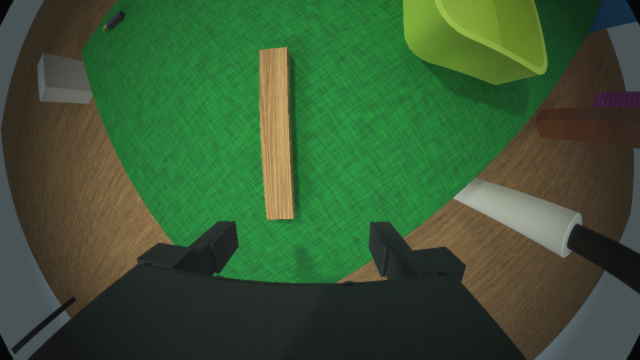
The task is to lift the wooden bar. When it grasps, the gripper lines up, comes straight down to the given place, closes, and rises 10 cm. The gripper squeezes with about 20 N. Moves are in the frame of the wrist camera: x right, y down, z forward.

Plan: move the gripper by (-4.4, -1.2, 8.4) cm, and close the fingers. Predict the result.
It's held firmly, and lifts cleanly.

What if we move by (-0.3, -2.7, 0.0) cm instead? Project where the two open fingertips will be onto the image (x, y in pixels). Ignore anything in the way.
(231, 183) and (365, 182)

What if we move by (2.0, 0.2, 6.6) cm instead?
(289, 218) and (374, 217)
